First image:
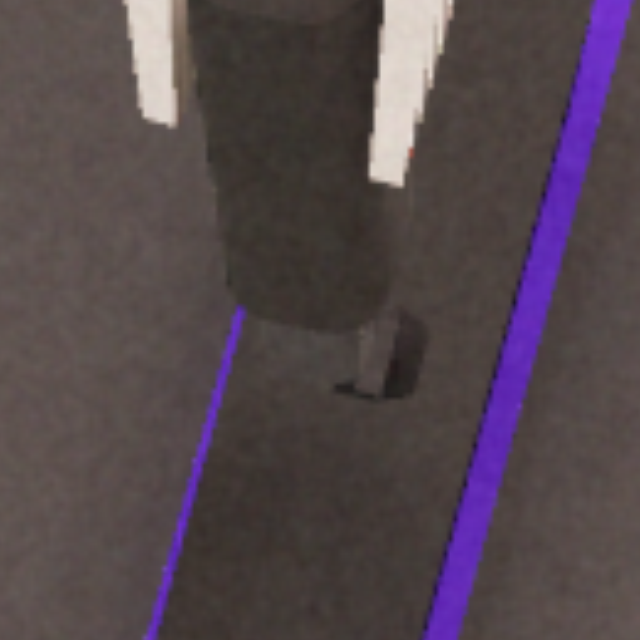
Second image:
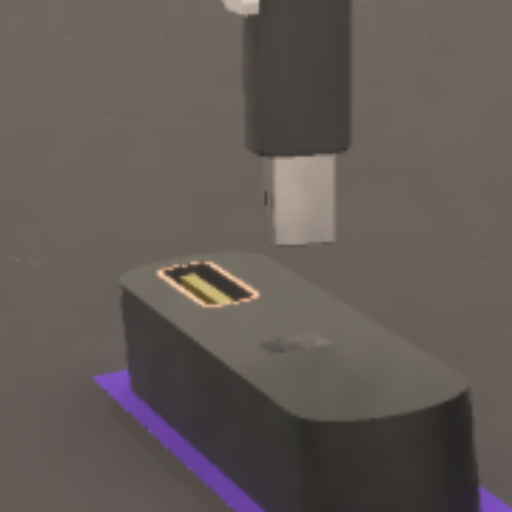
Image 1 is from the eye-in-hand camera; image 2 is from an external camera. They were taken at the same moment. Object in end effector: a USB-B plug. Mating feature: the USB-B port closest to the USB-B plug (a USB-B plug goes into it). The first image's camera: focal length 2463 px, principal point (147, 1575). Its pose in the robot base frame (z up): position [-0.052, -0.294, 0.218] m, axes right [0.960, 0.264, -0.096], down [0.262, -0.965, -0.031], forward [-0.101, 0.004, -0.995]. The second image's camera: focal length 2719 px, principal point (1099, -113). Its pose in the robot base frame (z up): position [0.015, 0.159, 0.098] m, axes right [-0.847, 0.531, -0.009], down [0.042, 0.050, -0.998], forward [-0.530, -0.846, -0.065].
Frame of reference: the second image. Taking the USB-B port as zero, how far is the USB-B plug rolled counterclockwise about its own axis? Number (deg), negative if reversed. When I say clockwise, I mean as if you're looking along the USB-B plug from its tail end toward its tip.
-1
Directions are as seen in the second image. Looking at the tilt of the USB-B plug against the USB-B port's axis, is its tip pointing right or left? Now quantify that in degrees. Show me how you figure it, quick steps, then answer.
Tip at (297, 240)
30 mm back along its center line: (297, 12)
If it were straight, that would be at (275, 14)
The difference has a component of 22.2 px right
At about 8.02 px/mm, that's 22.2 / 8.02 = 2.8 mm
Its tail end leans asin(2.8 / 30) = 5° that way, so its tip points left
Answer: 5° left
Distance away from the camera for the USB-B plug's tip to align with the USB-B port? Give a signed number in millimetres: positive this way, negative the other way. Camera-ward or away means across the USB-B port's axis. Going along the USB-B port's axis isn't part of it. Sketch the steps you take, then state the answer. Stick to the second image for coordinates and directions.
The second image: tip at (297, 240), USB-B port at (293, 343)
The first image: tip at (325, 336), USB-B port at (378, 350)
Let g be the gap along the axis, d the offset away from the second image's camera, and s the offset to the right in the second image
s ≈ 1.7 mm
In the second image it looks 13.1 mm out along the axis: 0.97 g + 0.23 d = 13.1
In the first image it looks 0.6 mm out along the axis: 0.46 g - 0.82 d + 0.34 s = 0.6
Solving: g = 11.9 mm, d = 6.7 mm
Answer: -6.7
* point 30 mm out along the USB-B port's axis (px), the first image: (405, 133)
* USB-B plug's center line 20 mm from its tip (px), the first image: (312, 182)
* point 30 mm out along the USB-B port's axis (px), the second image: (270, 114)
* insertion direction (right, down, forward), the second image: [0.07, 0.99, 0.10]
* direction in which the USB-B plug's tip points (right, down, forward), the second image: [-0.01, 1.00, 0.05]
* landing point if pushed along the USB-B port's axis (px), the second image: (306, 329)
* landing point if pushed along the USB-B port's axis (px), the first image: (319, 410)
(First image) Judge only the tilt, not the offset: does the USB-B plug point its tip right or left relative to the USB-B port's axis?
right
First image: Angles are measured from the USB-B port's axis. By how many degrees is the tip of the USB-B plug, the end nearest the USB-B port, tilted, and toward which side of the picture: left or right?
5° to the right
